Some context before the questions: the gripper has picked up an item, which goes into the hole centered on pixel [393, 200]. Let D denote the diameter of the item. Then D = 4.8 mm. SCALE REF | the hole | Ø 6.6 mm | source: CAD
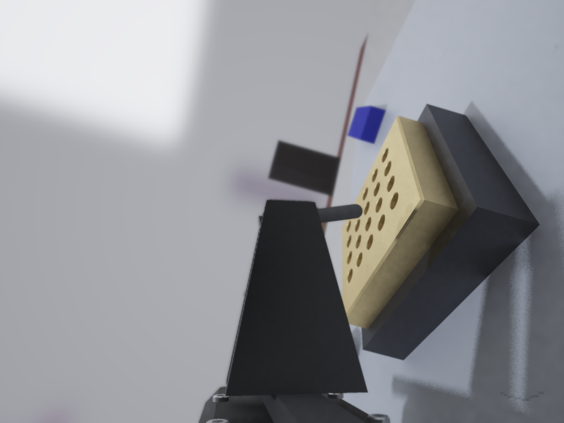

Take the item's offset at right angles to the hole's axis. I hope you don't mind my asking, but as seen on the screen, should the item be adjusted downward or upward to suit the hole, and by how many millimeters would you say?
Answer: Upward, 6.1 mm
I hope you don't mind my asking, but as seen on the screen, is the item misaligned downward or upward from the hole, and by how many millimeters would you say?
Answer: Downward, 6.1 mm
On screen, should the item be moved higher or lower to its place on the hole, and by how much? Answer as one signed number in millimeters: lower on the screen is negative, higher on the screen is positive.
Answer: +6.1 mm
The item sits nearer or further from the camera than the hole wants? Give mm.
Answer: Nearer, 13.6 mm.
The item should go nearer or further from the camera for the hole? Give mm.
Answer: Further, 13.6 mm.
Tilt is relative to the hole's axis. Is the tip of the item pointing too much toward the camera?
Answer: No
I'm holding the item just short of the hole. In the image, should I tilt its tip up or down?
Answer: Down
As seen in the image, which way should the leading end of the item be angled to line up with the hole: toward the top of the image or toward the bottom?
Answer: bottom
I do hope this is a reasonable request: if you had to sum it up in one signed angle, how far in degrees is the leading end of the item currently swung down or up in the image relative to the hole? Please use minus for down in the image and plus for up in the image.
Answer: +21°
